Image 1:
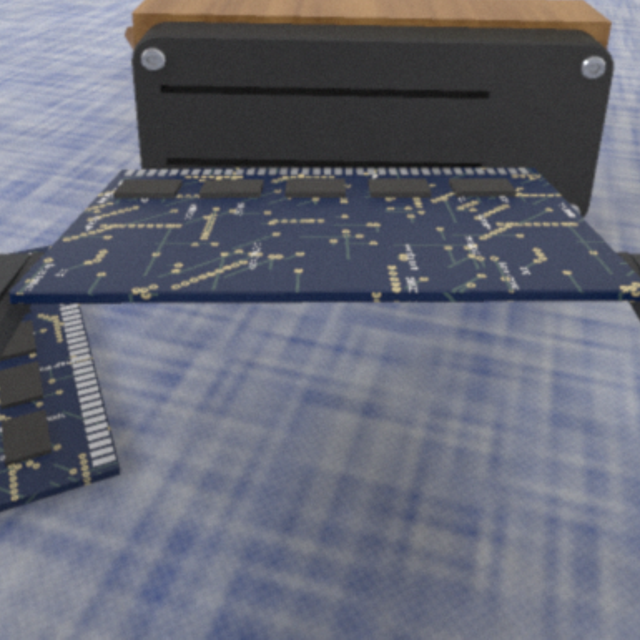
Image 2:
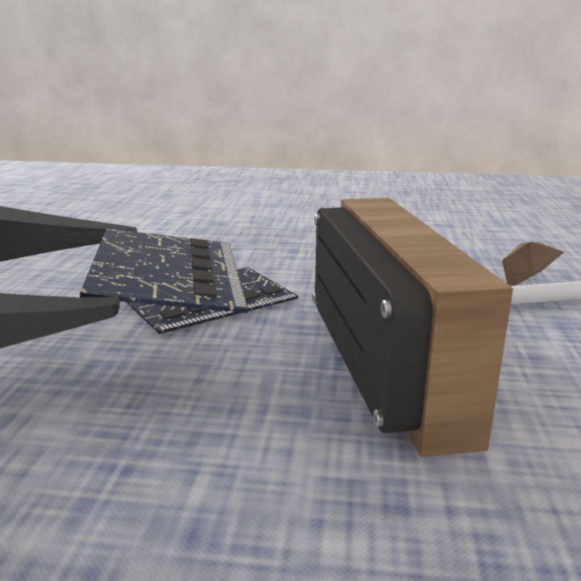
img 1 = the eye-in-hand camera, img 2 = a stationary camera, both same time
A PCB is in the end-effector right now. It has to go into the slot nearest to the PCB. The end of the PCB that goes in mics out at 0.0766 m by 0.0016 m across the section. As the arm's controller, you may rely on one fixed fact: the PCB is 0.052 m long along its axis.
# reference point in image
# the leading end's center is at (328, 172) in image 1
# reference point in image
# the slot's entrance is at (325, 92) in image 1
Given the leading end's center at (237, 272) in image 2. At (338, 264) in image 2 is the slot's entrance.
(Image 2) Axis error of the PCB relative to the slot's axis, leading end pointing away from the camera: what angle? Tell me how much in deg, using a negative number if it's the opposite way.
4
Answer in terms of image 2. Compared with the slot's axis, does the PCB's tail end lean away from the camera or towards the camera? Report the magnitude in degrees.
4 deg towards
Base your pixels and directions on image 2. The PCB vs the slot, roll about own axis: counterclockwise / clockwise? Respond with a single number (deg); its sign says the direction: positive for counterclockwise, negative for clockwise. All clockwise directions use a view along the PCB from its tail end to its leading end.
1
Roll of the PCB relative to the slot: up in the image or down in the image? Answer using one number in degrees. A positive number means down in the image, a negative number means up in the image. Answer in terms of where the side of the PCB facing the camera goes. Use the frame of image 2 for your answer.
-1
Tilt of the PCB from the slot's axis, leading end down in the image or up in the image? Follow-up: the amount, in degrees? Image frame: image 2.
9 deg down
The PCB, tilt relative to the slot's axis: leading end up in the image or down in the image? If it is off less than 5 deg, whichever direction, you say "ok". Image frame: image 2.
Down
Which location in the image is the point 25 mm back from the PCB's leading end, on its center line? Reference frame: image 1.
(329, 218)
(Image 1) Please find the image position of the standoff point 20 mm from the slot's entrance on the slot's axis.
(324, 125)
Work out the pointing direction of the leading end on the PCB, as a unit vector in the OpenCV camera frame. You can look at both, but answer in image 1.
[-0.01, -0.24, 0.97]
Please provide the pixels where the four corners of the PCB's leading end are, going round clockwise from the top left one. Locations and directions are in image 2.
(229, 244), (247, 306), (247, 311), (229, 247)
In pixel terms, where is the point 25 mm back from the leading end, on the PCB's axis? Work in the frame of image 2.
(171, 265)
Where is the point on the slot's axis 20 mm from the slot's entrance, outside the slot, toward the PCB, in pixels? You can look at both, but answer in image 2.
(288, 266)
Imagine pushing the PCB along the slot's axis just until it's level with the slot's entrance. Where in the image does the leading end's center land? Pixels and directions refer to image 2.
(339, 267)
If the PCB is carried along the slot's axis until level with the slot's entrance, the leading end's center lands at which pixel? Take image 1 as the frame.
(329, 96)
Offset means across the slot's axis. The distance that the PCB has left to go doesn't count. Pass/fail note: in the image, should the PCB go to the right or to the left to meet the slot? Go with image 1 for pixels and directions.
To the left
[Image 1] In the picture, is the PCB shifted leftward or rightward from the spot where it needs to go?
It's shifted rightward.
